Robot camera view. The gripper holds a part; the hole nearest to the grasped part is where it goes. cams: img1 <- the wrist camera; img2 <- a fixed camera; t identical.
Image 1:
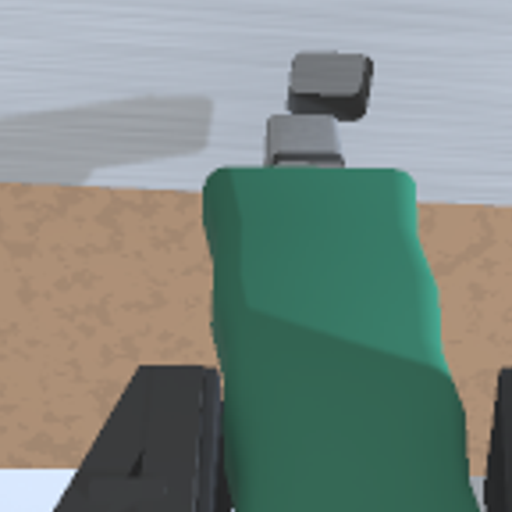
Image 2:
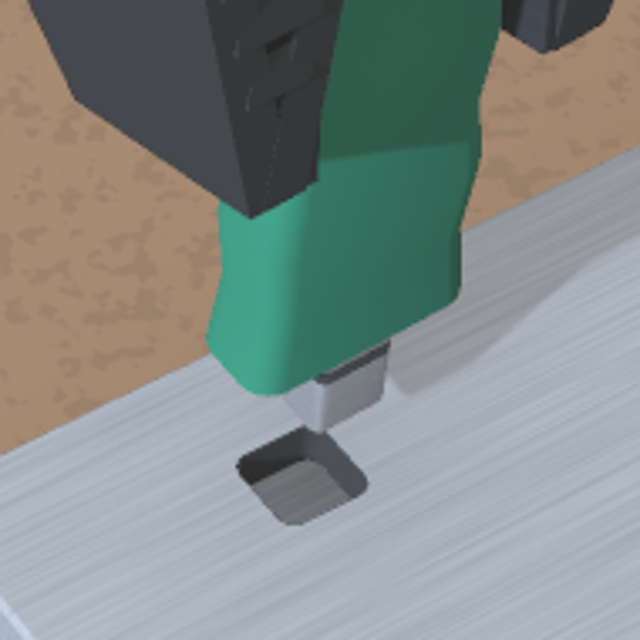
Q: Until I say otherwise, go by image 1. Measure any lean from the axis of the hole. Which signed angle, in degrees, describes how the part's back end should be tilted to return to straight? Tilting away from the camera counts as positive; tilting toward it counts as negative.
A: +3°
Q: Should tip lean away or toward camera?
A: toward
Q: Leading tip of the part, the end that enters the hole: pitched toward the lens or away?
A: Away
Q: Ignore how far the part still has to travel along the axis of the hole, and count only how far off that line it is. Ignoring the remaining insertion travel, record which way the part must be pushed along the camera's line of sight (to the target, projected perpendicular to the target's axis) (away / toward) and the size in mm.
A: Toward, 1 mm
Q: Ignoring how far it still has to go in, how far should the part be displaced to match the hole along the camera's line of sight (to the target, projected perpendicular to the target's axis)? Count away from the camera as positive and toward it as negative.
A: -1 mm
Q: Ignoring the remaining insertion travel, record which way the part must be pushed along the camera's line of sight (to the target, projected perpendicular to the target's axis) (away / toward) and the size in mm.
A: Toward, 1 mm
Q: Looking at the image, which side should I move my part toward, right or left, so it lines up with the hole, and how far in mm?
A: Right, 3 mm
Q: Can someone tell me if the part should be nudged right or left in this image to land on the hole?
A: It should be nudged right.
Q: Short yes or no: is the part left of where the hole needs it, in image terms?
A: Yes
